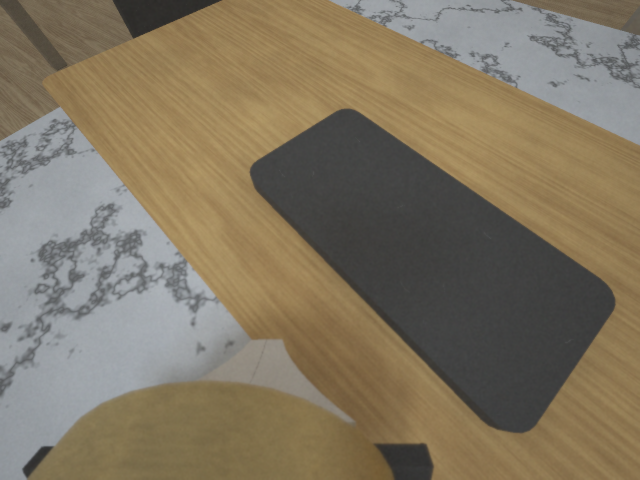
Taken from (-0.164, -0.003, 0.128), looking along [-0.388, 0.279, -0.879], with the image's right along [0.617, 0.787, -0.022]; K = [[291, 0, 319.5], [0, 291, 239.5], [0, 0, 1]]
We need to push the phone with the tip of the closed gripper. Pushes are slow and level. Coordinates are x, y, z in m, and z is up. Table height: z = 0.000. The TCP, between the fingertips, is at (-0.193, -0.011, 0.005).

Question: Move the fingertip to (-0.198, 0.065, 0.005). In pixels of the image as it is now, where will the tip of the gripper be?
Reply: (393, 236)

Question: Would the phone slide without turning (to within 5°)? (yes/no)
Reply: yes
